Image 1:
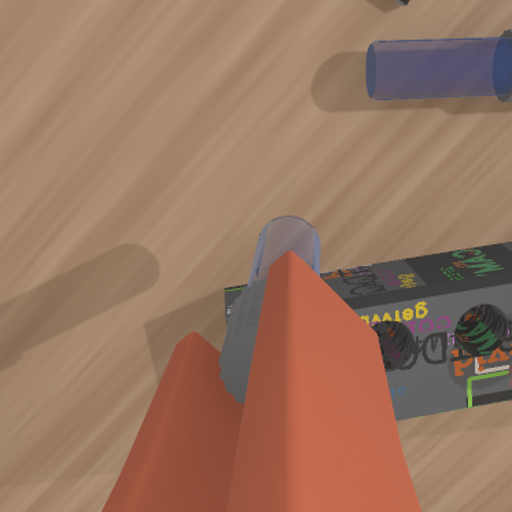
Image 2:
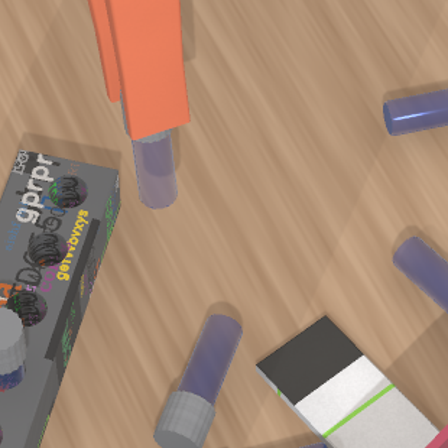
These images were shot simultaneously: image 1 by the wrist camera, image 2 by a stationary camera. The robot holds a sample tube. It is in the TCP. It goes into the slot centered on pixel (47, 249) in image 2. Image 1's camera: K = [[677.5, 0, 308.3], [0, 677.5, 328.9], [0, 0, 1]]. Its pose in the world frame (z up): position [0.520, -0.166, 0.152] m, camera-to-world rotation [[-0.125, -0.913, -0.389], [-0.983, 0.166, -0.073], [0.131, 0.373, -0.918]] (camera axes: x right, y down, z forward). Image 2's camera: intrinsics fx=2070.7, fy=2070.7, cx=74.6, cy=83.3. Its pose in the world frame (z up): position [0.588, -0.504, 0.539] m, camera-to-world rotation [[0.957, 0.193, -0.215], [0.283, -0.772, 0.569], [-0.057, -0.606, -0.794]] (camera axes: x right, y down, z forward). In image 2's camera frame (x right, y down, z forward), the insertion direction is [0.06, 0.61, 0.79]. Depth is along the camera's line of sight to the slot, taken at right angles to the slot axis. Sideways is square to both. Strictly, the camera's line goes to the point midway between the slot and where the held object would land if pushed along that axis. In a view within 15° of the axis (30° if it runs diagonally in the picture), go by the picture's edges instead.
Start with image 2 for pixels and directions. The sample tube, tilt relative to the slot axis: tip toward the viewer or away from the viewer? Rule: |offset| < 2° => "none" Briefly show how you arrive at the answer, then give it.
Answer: If it were straight, the sample tube would be seen about 34° from end-on
It's seen about 46° from end-on
Its rear end leans 46 - 34 = 12° away from the viewer, so its tip points toward the viewer
So: Toward
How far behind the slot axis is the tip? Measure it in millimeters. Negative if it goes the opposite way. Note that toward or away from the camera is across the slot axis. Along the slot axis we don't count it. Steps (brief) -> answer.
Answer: Image 2: tip at (158, 196), slot at (47, 249)
Image 1: tip at (289, 243), slot at (387, 346)
Let g be the gap along the axis, d the offset away from image 2's camera, and s the offset to the right in image 2
s ≈ 34.1 mm
In image 2 it looks 11.2 mm out along the axis: 0.54 g + 0.84 d - 0.04 s = 11.2
In image 1 it looks -5.7 mm across the axis (right is positive): -1.0 d + 0.06 s = -5.7
Solving: g = 11.2 mm, d = 7.7 mm
So: 7.7
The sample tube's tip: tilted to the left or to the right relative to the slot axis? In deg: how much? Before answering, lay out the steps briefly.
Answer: Tip at (158, 196)
20 mm back along its center line: (152, 147)
If it were straight, that would be at (157, 157)
The difference has a component of 3.7 px to the left
At about 3.47 px/mm, that's 3.7 / 3.47 = 1.1 mm
Its rear end leans asin(1.1 / 20) = 3° that way, so its tip points to the right
So: Right, 3°
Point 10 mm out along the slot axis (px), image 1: (399, 365)
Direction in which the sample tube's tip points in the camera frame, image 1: [0.02, -0.50, 0.87]
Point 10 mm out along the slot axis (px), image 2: (45, 230)
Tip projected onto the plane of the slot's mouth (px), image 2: (159, 218)
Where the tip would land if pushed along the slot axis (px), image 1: (283, 228)
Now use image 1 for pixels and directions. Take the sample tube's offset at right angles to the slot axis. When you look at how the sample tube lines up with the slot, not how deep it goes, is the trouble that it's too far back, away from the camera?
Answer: No
